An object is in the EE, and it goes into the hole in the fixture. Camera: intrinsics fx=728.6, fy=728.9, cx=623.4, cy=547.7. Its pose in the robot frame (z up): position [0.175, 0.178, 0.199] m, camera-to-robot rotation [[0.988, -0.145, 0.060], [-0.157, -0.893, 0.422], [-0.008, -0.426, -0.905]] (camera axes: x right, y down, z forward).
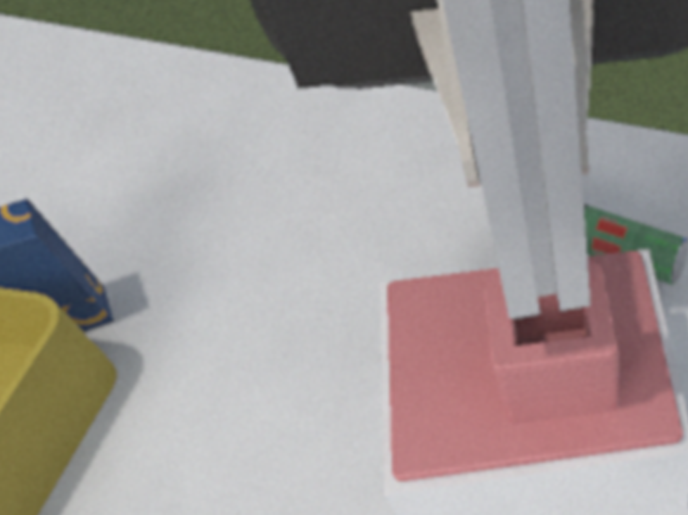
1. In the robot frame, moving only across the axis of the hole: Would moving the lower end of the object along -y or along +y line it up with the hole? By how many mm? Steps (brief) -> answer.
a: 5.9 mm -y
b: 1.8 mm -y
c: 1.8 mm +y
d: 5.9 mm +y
Move right ≈ 0.2 mm, along [1.00, -0.01, 0.00]
Move farther from the camera ≈ 5.9 mm, along [0.01, 1.00, 0.00]
y: 0.2 × -0.01 + 5.9 × 1.0 = 5.9 mm
Final answer: d

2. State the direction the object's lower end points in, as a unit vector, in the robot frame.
[0.00, 0.00, -1.00]

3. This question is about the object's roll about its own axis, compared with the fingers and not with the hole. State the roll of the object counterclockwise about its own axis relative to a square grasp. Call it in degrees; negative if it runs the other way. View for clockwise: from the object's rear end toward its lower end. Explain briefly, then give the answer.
Across its lower end, its midline runs from [504, 288] to [582, 275]
Square in the fingers, that would run from [503, 286] to [583, 277]
So it's rolled about 3° counterclockwise
Final answer: +3

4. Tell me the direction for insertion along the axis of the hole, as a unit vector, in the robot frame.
[0.00, 0.00, -1.00]

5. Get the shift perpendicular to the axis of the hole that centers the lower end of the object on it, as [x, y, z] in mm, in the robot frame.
[0.2, 5.9, 0.0]

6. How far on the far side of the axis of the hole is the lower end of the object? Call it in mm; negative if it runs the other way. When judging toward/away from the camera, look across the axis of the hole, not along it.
-5.9

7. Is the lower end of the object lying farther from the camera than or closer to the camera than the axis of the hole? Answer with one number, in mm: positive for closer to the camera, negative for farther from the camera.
+5.9
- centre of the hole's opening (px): [548, 312]
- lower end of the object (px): [543, 281]
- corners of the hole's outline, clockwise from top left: [507, 288], [581, 279], [591, 336], [514, 346]
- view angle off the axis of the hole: 44°
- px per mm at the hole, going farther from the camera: 2.8
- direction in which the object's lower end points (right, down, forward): [0.01, 0.43, 0.90]
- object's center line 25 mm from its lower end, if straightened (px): [531, 195]
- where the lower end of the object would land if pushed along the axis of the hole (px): [550, 329]
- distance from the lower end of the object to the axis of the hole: 5.9 mm
